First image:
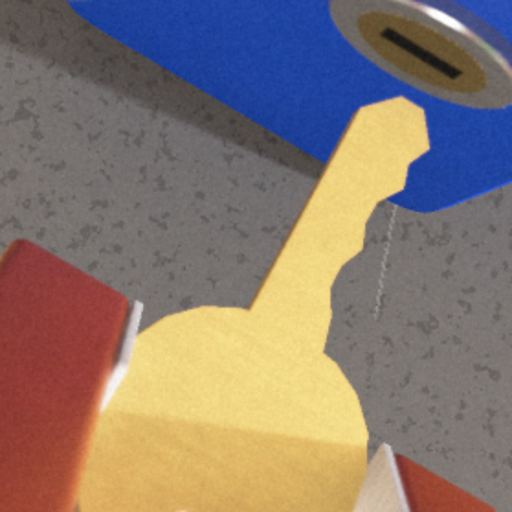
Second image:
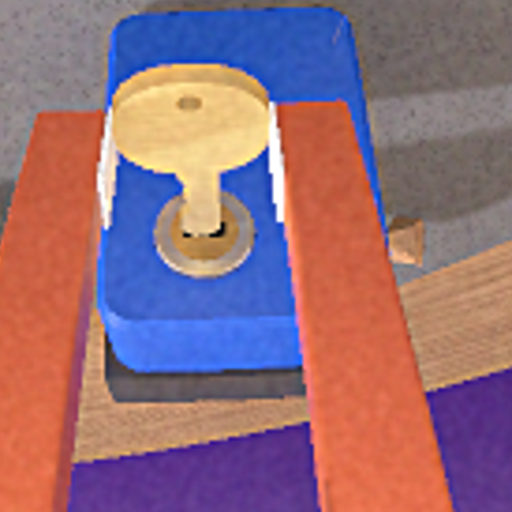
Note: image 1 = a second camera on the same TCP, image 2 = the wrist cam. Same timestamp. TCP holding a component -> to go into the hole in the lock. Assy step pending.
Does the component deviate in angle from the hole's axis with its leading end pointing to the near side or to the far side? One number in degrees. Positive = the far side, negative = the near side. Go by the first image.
0
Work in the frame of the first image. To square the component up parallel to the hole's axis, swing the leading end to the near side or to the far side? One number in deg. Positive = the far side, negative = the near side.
0
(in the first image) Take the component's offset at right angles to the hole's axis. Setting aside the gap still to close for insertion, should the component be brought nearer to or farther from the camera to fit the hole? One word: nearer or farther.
farther
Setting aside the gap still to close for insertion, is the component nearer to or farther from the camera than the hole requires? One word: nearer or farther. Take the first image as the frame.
nearer
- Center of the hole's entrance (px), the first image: (421, 53)
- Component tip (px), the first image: (408, 105)
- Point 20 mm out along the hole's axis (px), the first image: (326, 227)
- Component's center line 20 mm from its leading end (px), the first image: (310, 287)
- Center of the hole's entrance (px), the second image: (204, 230)
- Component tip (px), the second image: (199, 230)
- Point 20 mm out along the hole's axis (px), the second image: (200, 180)
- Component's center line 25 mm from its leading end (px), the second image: (194, 163)
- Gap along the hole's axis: 6.5 mm
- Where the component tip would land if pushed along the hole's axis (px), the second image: (201, 244)
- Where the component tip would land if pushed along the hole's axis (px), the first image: (438, 49)
